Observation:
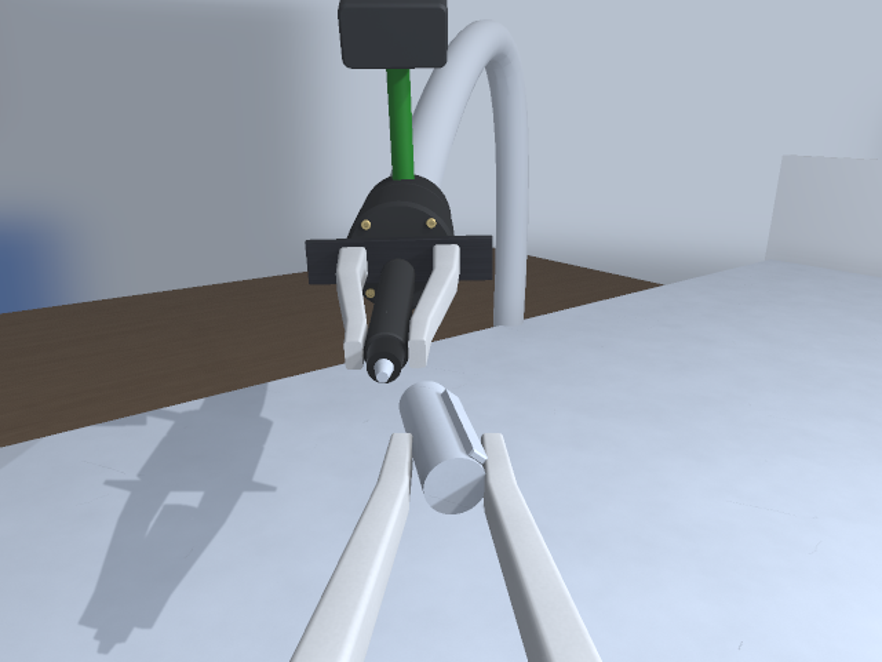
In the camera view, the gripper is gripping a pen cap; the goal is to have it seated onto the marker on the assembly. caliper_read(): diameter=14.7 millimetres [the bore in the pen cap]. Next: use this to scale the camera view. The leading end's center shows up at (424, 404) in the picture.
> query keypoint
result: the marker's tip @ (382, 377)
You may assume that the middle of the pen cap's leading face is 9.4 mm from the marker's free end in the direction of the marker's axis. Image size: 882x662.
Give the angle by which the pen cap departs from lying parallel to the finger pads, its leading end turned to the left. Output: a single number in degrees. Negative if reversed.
11
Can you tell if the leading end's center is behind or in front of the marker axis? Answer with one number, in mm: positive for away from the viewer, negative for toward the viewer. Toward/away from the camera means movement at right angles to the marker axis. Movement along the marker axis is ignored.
3.9
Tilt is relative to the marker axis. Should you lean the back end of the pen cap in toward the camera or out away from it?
away
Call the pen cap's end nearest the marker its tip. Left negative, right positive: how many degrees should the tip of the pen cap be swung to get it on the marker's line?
10°
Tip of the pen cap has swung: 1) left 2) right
1
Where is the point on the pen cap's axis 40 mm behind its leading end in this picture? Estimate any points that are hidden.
(449, 470)
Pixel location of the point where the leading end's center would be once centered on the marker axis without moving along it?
(380, 390)
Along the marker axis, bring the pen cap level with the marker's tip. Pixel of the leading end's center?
(425, 391)
